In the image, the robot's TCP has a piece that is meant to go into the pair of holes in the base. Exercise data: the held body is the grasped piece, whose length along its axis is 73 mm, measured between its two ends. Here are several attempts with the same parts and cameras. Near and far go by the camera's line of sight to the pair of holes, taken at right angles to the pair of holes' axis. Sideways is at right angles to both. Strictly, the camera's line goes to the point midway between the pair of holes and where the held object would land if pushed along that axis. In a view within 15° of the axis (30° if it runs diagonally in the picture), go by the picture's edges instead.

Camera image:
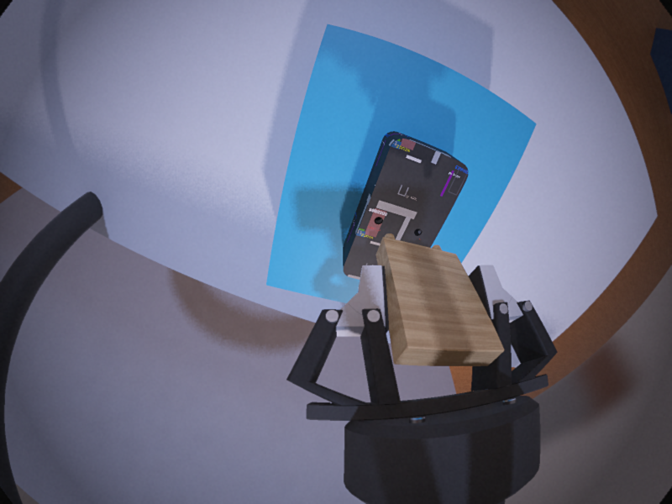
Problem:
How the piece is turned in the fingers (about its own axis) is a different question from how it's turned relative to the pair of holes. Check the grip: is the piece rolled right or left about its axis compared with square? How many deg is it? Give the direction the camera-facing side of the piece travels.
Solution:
right, 13.4 degrees
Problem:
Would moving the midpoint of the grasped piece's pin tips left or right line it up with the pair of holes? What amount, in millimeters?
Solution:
left, 4 mm
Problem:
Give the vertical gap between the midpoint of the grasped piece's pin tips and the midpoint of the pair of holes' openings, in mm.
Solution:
29 mm

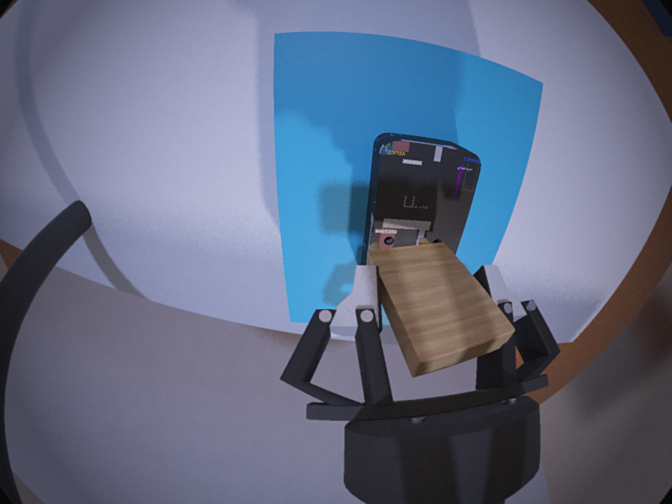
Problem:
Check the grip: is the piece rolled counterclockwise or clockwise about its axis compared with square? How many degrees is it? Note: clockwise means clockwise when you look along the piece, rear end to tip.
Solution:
0.0 degrees
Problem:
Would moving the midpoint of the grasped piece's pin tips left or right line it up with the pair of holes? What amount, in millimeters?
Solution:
right, 8 mm
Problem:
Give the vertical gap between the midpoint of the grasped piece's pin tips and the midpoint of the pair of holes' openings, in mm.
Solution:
4 mm

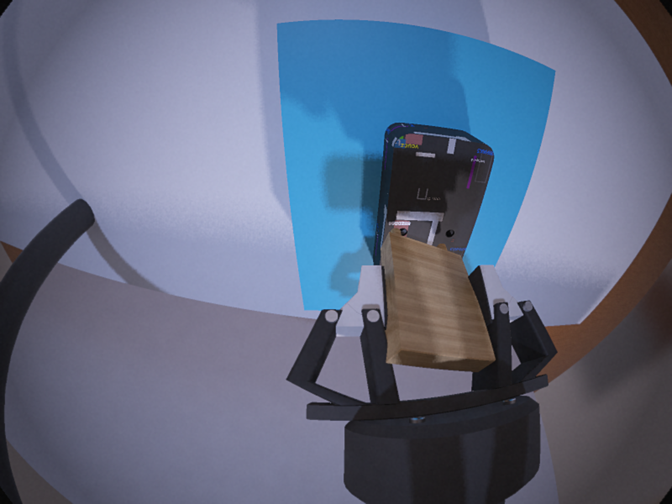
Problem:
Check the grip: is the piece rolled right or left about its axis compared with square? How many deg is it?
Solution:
right, 16.3 degrees
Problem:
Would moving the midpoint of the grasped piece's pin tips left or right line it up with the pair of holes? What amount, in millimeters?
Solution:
right, 6 mm
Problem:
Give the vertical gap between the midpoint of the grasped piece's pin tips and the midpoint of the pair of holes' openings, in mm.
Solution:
5 mm

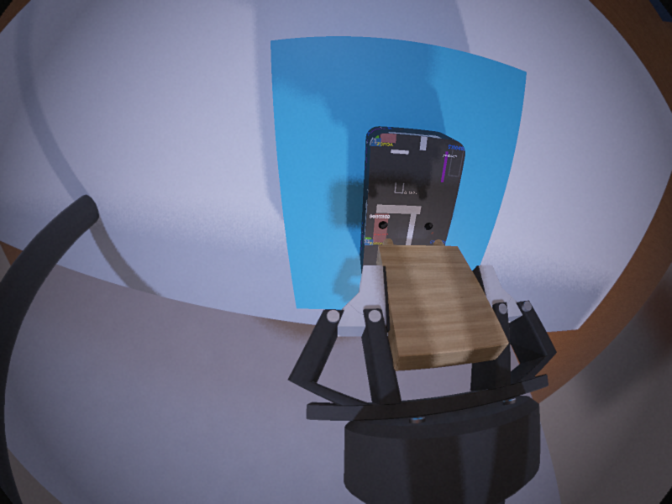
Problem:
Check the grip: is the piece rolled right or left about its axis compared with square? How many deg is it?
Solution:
0.0 degrees
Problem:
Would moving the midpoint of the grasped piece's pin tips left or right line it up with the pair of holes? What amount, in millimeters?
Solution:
0 mm
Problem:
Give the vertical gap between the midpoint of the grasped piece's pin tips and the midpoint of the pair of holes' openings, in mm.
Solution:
19 mm

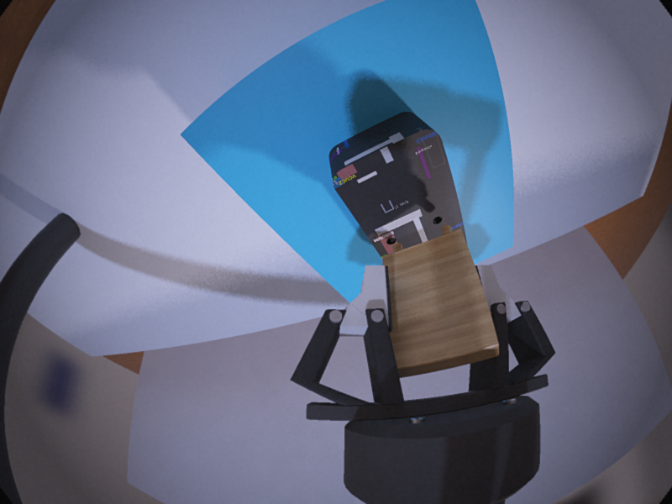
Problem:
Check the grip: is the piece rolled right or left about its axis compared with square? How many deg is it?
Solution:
left, 31.3 degrees
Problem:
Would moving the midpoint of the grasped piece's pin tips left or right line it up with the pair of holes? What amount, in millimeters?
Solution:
left, 2 mm
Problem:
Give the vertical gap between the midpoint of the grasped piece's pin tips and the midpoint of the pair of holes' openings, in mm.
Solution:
7 mm

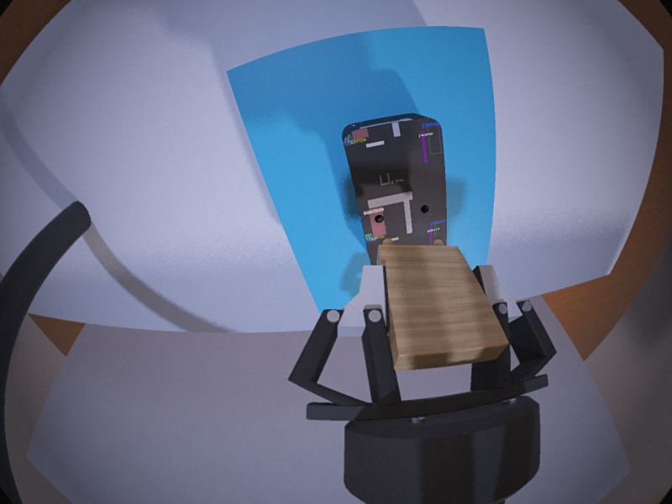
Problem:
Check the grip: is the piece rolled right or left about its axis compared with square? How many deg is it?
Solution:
0.0 degrees
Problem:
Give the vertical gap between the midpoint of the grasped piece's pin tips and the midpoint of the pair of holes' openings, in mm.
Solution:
22 mm

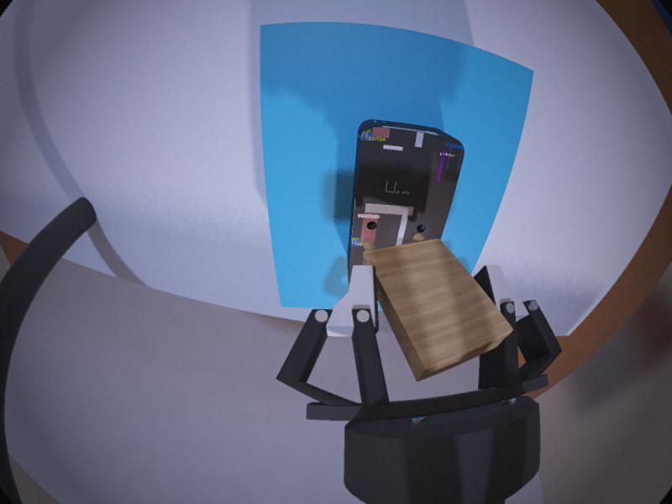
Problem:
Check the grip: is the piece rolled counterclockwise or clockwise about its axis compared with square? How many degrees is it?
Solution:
clockwise, 0.3 degrees
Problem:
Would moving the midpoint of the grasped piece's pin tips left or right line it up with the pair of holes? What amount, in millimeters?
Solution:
right, 4 mm
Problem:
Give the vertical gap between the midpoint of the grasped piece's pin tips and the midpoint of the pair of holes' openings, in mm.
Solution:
11 mm
